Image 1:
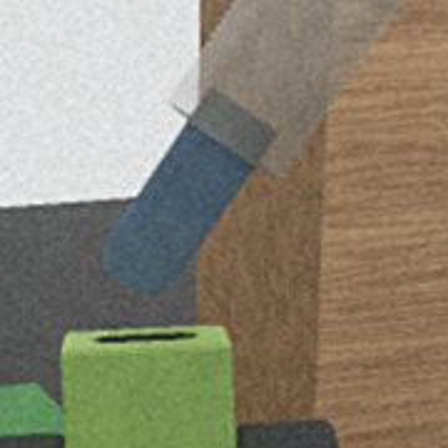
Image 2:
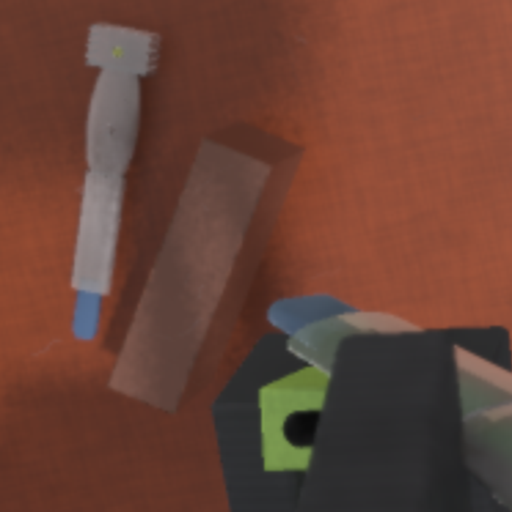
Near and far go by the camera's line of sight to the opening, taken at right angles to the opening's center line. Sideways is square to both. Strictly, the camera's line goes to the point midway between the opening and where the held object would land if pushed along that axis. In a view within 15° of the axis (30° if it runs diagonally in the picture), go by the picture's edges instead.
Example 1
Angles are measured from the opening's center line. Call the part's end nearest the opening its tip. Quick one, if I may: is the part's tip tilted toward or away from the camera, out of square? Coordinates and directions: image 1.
Away
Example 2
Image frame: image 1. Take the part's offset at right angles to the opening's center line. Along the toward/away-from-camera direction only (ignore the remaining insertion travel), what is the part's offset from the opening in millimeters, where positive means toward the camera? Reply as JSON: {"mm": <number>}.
{"mm": -12.5}
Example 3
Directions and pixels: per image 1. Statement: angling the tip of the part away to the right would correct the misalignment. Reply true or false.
true
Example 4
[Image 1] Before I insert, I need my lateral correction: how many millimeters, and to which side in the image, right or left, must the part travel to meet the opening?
1.2 mm, right
